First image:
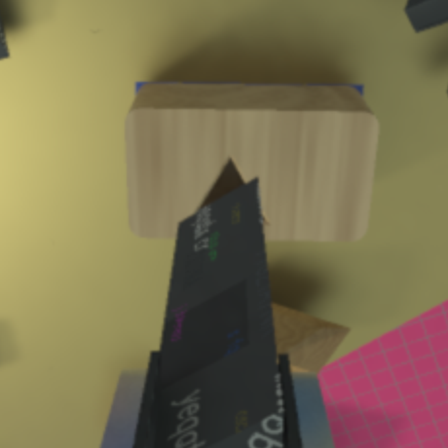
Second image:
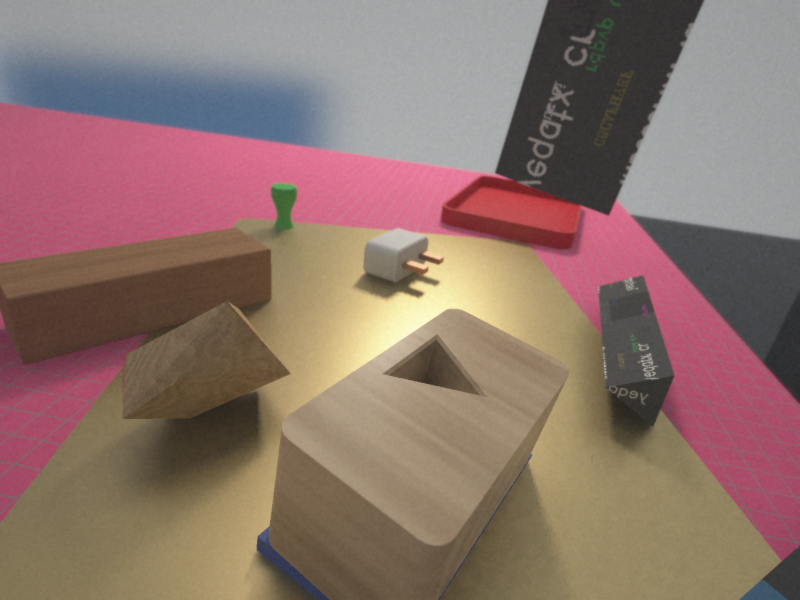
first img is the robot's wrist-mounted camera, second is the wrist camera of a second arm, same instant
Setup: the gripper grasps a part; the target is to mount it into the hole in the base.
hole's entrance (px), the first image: [229, 200]
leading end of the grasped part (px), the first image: [231, 221]
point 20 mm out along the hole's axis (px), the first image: [229, 220]
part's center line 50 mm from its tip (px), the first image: [232, 298]
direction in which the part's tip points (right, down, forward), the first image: [0.02, -0.49, 0.87]
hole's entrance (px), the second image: [435, 366]
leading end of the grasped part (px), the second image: [559, 188]
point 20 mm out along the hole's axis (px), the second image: [452, 312]
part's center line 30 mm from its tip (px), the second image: [612, 46]
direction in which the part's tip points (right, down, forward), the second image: [-0.22, 0.84, 0.49]
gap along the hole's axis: 63.2 mm
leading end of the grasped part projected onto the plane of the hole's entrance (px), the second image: [481, 393]
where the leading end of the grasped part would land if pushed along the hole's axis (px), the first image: [231, 157]

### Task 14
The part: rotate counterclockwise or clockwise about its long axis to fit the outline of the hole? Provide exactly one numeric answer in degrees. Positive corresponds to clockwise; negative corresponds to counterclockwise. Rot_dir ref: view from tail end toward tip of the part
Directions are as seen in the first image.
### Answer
-28

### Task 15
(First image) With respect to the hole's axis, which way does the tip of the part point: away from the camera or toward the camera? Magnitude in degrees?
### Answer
0°

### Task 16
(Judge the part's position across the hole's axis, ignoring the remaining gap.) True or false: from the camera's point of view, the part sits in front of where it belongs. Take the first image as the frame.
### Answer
True

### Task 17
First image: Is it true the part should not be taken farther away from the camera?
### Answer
No
